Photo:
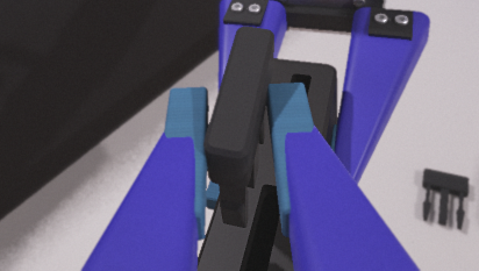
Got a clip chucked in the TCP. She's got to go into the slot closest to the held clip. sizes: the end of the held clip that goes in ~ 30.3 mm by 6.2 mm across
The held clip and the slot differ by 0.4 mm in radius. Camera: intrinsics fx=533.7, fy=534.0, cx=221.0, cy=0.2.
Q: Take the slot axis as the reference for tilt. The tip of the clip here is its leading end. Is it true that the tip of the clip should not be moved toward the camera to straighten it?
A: No
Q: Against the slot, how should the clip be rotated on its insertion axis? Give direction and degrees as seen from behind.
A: Clockwise 2°
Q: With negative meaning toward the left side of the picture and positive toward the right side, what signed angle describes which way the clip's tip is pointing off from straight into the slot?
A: -4°
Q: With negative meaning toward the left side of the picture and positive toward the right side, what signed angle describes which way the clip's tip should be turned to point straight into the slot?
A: +4°
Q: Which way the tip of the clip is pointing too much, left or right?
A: It points too much to the left.
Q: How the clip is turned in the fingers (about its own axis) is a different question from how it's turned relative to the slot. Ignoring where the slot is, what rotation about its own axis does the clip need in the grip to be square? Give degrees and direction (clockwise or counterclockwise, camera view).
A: 15° counterclockwise
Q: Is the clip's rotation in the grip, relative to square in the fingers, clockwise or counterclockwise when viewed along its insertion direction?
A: Clockwise
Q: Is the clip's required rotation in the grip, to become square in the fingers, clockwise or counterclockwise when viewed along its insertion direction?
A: Counterclockwise
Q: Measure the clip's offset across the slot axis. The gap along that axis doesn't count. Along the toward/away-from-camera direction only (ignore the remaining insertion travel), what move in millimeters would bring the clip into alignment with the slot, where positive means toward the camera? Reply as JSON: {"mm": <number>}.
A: {"mm": 9.0}
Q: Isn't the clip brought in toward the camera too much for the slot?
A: No
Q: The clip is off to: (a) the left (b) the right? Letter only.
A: a
